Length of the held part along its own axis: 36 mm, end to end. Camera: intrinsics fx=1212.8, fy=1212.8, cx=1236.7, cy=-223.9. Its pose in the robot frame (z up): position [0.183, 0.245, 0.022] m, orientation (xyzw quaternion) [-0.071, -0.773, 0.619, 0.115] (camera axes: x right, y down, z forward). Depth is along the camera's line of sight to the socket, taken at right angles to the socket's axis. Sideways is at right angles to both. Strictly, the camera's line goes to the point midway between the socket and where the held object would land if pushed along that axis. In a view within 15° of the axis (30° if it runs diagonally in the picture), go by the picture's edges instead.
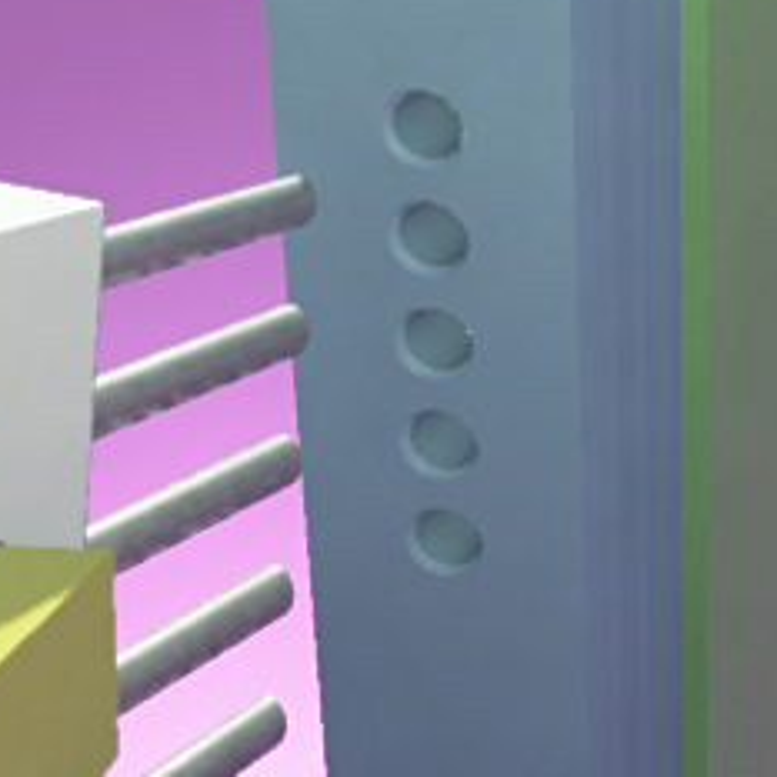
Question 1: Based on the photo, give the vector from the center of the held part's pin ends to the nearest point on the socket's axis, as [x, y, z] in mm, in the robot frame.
[-3.5, 1.1, 2.4]
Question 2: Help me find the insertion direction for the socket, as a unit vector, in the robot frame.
[-0.30, -0.95, 0.00]
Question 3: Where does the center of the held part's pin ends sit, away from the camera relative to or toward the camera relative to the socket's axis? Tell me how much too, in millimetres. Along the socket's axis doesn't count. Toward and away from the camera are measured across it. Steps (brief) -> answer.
Leading end at (283, 460), socket at (433, 344)
Gap along the axis ≈ 8.3 mm
Pushed straight in, it lands at (382, 369)
Its miss has a component of 52.4 px away from the camera
Scale that way ≈ 12.29 px/mm
Offset = 52.4 / 12.29 = 4.3 mm
So: 4.3 mm away
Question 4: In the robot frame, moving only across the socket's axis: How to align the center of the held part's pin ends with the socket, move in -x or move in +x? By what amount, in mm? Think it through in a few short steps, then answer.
Move down in the image ≈ 1.1 mm, along [-0.71, 0.22, -0.67]
Move away from the camera ≈ -4.3 mm, along [0.64, -0.20, -0.74]
x: 1.1 × -0.71 + -4.3 × 0.64 = -3.5 mm
So: 3.5 mm -x
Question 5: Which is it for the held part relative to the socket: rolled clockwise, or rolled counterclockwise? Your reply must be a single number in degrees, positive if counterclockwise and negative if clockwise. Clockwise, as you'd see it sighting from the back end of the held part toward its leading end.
5
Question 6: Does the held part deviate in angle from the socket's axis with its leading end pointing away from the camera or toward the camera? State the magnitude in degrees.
1° toward
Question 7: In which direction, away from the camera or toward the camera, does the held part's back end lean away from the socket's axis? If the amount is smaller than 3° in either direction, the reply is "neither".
neither
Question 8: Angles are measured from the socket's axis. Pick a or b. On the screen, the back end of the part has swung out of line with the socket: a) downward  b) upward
b
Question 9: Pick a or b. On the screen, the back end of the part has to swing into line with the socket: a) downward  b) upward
a
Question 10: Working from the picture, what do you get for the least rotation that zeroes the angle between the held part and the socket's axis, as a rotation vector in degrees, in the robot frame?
[-11, 4, 15]
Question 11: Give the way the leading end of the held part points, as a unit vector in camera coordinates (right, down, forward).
[0.28, 0.03, 0.96]
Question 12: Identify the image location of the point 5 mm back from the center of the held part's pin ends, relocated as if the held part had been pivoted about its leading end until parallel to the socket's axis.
(212, 525)
